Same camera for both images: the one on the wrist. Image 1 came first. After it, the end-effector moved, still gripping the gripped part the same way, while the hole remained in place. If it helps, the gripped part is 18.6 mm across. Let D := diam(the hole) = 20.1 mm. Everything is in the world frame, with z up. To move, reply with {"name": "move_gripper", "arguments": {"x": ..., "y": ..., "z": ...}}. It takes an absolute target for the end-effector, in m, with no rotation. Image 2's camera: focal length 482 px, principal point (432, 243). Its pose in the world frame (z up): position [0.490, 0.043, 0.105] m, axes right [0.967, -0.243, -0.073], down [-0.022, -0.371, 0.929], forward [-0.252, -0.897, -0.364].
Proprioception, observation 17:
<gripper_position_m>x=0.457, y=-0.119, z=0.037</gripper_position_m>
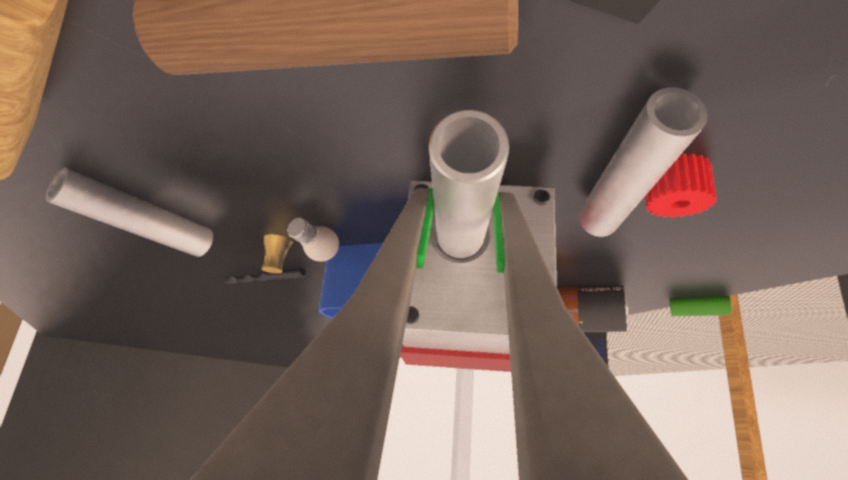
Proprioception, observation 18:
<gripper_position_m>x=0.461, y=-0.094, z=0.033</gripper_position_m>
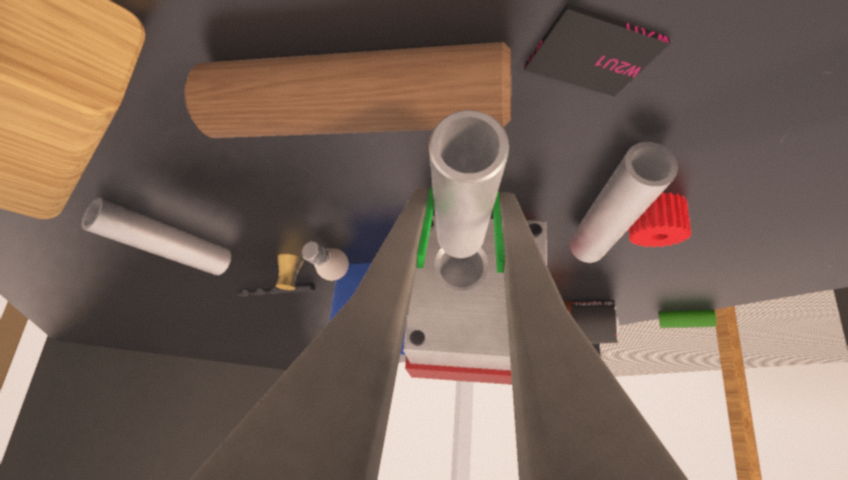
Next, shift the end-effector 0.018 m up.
{"name": "move_gripper", "arguments": {"x": 0.461, "y": -0.094, "z": 0.051}}

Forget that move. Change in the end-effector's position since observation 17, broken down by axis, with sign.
x=0.004, y=0.025, z=-0.004
